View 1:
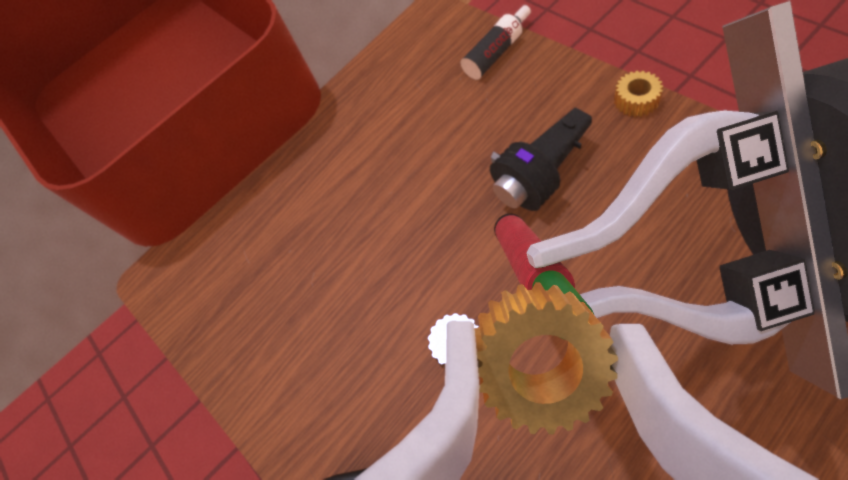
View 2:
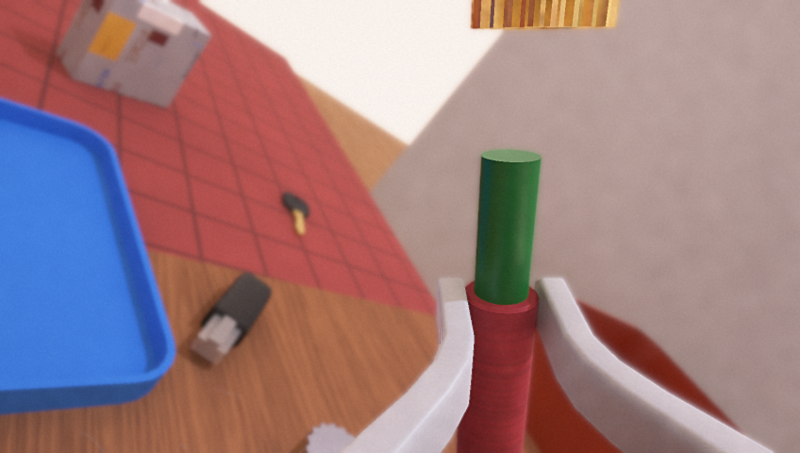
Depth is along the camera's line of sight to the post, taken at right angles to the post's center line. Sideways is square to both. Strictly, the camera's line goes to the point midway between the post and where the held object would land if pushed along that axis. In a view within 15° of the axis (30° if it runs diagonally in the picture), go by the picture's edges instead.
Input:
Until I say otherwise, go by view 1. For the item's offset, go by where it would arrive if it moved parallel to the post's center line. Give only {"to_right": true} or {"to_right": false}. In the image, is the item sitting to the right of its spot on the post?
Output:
{"to_right": false}
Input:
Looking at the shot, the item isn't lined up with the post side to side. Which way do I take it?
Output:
Right
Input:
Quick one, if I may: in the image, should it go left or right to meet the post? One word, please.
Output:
right
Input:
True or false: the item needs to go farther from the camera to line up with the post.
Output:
True
